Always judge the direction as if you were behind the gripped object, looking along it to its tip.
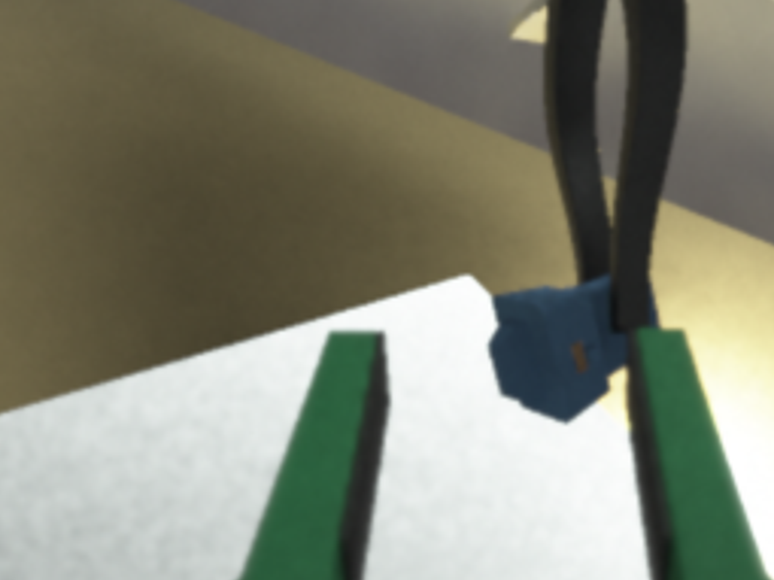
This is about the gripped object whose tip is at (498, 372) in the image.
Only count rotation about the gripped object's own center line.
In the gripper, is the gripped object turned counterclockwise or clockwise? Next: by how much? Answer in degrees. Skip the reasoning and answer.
counterclockwise, 14°

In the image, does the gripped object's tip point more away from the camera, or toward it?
toward

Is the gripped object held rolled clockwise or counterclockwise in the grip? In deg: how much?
counterclockwise, 14°
